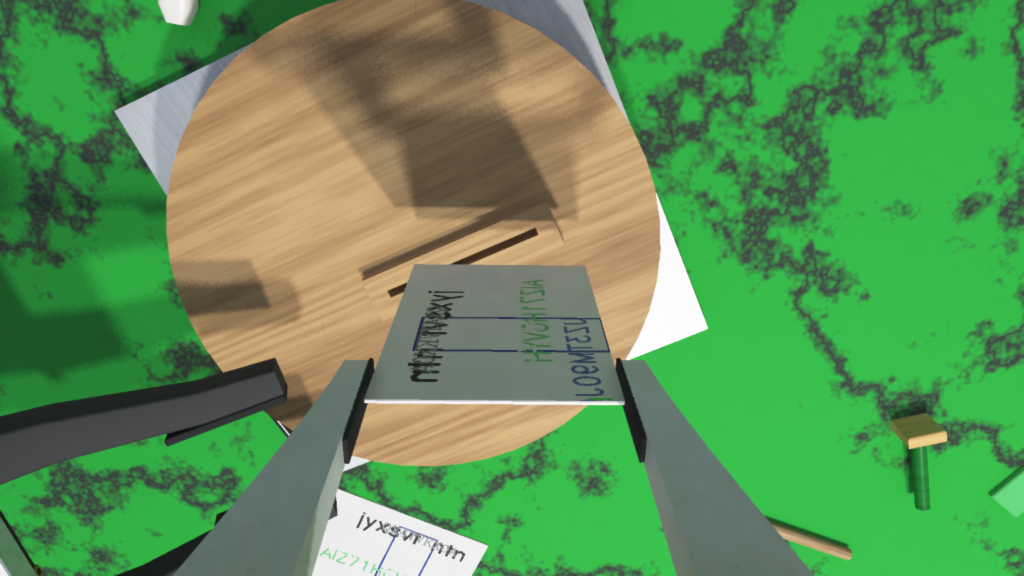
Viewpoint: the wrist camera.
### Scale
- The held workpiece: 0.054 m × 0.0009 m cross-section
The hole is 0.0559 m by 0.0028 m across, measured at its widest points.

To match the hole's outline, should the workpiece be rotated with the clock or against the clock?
against
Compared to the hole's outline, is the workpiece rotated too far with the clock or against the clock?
with
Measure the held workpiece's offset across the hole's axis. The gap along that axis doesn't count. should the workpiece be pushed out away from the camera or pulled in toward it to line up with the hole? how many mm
pushed out away from the camera, 7 mm
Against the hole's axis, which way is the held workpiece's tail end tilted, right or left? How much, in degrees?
0°
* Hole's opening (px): (461, 263)
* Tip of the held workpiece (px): (499, 266)
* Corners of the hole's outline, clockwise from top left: (387, 290), (535, 227), (538, 234), (390, 297)
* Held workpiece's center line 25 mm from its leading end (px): (498, 294)
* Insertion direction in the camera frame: [0.00, -0.35, 0.94]
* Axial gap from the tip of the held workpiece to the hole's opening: 18 mm
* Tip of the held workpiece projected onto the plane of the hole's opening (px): (500, 248)
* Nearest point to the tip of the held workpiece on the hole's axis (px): (458, 281)
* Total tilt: 0°
